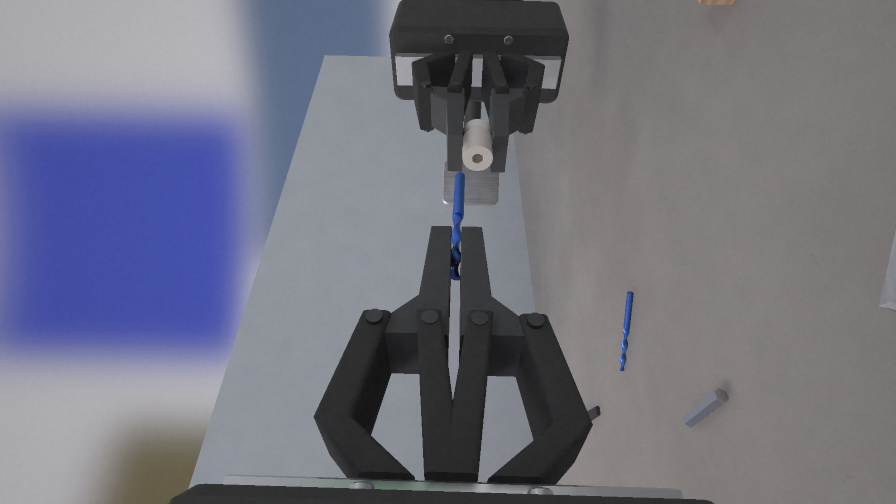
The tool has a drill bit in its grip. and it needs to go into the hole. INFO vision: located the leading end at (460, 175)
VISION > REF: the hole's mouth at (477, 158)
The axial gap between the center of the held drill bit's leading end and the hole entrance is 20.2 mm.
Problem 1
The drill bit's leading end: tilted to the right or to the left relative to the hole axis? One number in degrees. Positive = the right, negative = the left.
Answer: 1

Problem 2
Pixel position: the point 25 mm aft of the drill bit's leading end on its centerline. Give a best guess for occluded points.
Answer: (458, 214)

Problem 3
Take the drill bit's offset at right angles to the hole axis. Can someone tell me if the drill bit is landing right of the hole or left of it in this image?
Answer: It's landing left of it.

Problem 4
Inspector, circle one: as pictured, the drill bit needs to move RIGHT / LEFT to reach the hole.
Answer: Right

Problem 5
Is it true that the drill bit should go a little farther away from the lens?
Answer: Yes

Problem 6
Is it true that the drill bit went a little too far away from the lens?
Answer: No

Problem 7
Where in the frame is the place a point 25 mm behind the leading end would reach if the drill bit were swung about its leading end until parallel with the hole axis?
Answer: (459, 216)

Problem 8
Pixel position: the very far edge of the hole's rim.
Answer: (477, 163)

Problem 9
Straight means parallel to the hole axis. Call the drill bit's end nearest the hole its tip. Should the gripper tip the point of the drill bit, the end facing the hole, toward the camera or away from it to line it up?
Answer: Toward the camera

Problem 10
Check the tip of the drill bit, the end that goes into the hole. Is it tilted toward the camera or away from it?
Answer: Away from it

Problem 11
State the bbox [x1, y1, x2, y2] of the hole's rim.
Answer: [472, 154, 483, 163]
